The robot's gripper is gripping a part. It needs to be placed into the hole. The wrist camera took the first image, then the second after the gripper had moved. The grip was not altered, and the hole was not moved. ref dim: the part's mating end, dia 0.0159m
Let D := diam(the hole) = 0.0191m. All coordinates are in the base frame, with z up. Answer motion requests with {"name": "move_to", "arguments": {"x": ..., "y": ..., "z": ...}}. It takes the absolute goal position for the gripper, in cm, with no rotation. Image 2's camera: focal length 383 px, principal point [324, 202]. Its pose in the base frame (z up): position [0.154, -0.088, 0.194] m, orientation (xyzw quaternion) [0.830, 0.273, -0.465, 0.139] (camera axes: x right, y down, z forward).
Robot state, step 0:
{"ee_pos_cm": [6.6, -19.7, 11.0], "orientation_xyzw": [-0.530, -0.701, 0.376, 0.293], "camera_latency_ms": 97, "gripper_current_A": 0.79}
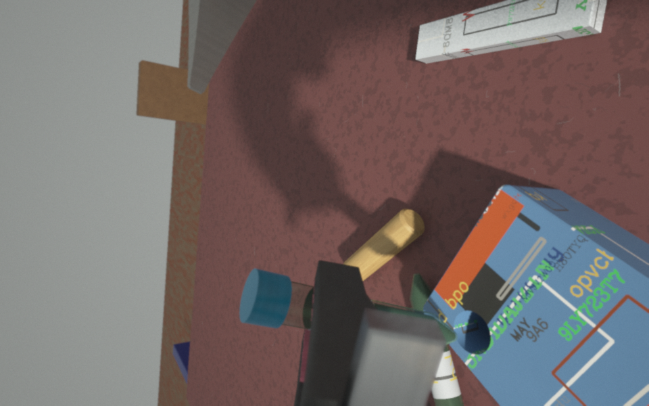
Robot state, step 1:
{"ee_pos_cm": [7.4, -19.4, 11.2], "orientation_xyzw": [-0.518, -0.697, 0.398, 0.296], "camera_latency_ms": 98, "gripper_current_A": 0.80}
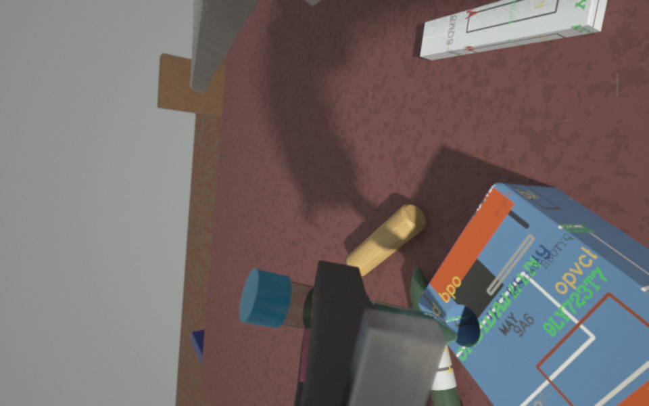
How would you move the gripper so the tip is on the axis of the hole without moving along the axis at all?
{"name": "move_to", "arguments": {"x": 7.1, "y": -19.3, "z": 11.2}}
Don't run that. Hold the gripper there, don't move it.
{"name": "move_to", "arguments": {"x": 7.4, "y": -19.4, "z": 11.2}}
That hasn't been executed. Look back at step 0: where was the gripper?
[6.6, -19.7, 11.0]
